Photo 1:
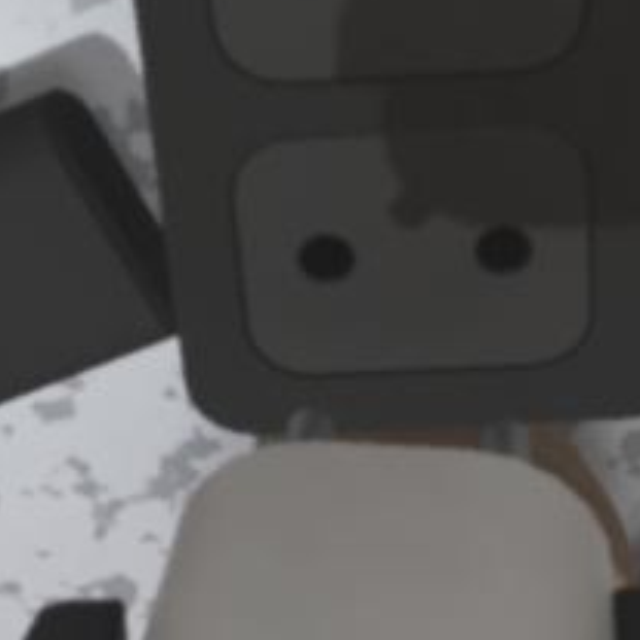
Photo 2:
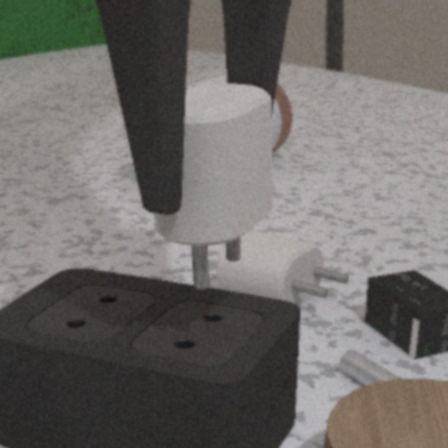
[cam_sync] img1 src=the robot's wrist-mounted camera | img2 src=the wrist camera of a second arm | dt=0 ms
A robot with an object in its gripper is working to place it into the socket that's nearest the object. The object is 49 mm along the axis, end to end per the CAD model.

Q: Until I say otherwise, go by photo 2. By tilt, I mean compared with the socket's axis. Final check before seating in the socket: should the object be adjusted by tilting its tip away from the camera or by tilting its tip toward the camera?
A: It should be adjusted by tilting its tip 4° toward the camera.
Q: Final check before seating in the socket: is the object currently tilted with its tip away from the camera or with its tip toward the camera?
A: It is tilted with its tip 4° away from the camera.
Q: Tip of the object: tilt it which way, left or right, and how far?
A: 2° to the left
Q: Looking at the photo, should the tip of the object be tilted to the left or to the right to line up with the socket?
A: To the left.
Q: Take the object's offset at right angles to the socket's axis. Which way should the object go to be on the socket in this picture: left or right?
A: left
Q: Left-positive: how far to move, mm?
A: 5.6 mm
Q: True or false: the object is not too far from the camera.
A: True
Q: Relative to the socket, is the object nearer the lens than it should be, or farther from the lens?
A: Nearer
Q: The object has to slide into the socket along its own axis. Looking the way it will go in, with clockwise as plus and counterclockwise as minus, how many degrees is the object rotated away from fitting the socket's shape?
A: +4°
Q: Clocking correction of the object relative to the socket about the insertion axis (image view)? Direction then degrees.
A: CCW 4 deg
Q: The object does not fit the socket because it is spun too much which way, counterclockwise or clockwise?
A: clockwise
